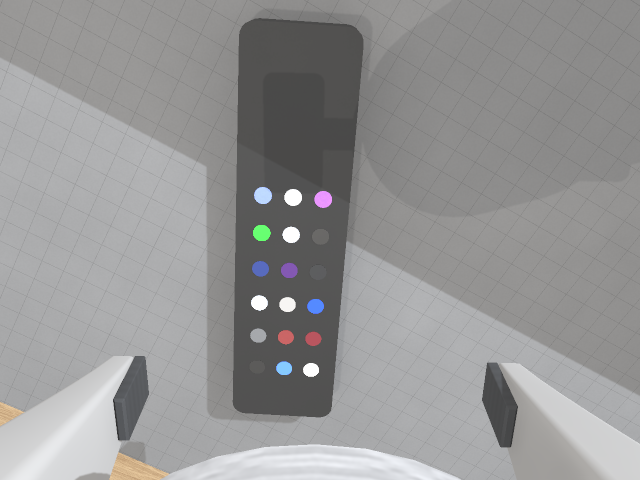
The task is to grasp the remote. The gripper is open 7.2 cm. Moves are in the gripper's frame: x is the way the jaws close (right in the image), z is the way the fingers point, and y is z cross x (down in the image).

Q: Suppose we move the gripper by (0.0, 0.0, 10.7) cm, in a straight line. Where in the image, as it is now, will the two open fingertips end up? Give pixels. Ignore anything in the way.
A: (222, 210) and (415, 214)

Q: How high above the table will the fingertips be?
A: 3.5 cm

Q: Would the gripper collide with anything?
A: No

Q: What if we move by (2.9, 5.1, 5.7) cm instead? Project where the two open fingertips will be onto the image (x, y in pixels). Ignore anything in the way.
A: (293, 408) and (511, 412)

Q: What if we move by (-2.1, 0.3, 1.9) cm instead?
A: (81, 337) and (376, 342)

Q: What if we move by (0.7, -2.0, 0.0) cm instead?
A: (175, 289) and (531, 296)

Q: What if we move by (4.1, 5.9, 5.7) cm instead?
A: (330, 428) and (545, 432)

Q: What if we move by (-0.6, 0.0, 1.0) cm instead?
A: (132, 349) and (446, 354)

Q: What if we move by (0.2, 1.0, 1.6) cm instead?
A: (175, 370) and (470, 375)
